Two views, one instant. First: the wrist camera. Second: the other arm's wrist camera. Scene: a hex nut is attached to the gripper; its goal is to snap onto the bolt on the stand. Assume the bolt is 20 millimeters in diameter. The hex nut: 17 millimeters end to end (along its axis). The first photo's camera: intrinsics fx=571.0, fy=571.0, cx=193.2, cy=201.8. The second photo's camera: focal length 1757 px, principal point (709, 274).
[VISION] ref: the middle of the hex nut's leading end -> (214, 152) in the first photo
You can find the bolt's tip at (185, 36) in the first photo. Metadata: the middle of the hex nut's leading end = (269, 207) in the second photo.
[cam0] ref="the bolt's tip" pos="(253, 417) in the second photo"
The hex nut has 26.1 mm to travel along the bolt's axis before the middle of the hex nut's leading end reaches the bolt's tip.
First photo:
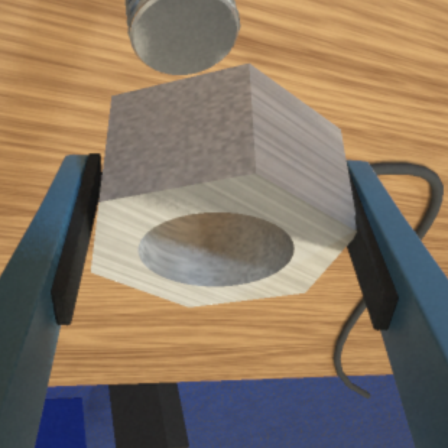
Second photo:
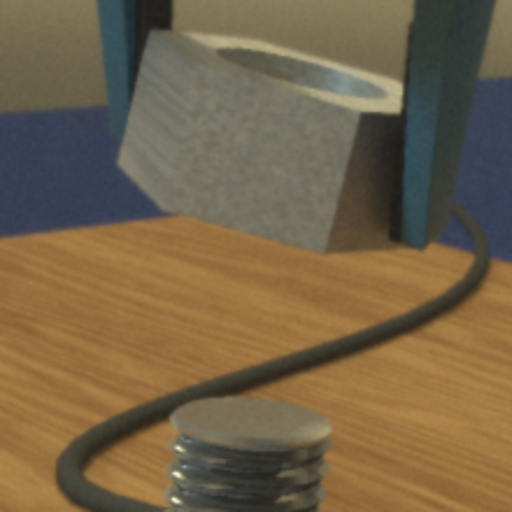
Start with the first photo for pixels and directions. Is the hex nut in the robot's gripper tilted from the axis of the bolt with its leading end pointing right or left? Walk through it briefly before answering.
Leading end at (214, 152)
10 mm back along its center line: (215, 209)
If it were straight, that would be at (225, 208)
The difference has a component of 10.5 px left
At about 7.17 px/mm, that's 10.5 / 7.17 = 1.5 mm
Its tail end leans asin(1.5 / 10) = 9° that way, so its leading end points right
So: Right
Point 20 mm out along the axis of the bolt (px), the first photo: (202, 122)
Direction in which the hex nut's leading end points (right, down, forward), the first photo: [0.01, -0.84, 0.55]
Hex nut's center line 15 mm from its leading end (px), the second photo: (299, 88)
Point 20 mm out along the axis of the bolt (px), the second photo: (270, 258)
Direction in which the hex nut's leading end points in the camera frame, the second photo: [-0.29, 0.94, 0.19]
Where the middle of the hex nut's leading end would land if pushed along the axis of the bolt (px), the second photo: (247, 415)
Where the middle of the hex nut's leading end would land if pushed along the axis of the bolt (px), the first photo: (190, 36)
